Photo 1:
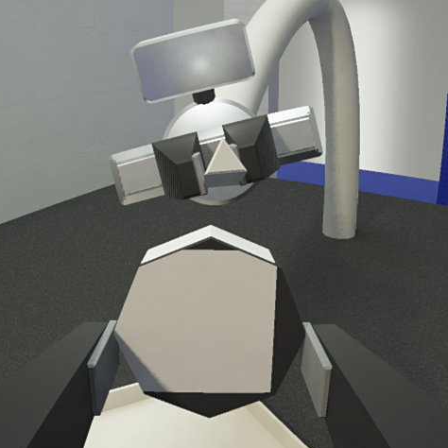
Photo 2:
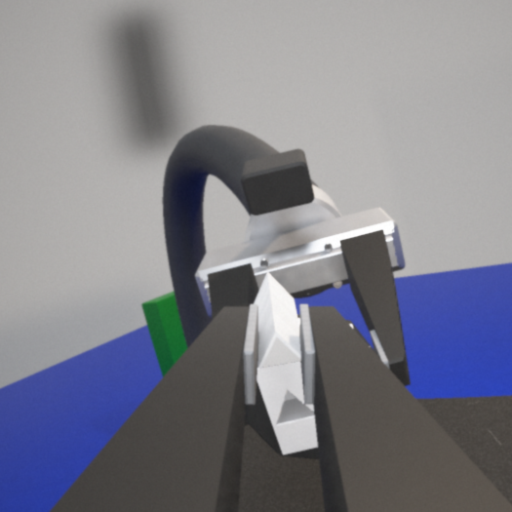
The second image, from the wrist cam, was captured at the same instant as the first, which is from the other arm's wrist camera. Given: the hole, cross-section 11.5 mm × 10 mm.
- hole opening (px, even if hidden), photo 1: [237, 309]
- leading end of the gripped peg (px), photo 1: [224, 160]
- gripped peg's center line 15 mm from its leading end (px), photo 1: [221, 170]
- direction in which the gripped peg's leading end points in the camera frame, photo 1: [0.06, 0.00, -1.00]
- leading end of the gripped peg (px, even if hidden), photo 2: [271, 291]
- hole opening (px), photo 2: [293, 410]
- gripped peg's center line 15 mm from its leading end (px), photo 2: [276, 326]
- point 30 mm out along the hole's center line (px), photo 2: [297, 479]
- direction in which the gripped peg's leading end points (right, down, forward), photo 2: [-0.14, -0.45, 0.88]
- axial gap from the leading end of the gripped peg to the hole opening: 2.0 mm
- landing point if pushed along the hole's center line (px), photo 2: [271, 288]
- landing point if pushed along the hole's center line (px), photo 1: [225, 161]
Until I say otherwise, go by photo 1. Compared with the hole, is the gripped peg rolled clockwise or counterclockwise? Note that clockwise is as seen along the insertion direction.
clockwise
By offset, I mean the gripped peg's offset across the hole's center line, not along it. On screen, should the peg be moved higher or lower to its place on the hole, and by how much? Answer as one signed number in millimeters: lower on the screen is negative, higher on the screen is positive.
-36.5 mm
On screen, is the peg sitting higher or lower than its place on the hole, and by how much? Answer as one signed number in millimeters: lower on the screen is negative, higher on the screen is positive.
+36.5 mm
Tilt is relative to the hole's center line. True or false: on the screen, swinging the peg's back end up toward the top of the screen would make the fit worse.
False
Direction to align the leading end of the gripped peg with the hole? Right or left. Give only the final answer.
right
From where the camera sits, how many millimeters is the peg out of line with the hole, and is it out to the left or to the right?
3.0 mm, to the left
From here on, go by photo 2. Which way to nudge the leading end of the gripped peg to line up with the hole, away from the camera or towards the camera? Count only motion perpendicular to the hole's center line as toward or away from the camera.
away
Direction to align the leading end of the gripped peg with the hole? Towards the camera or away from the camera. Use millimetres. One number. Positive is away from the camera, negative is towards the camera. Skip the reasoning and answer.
36.3
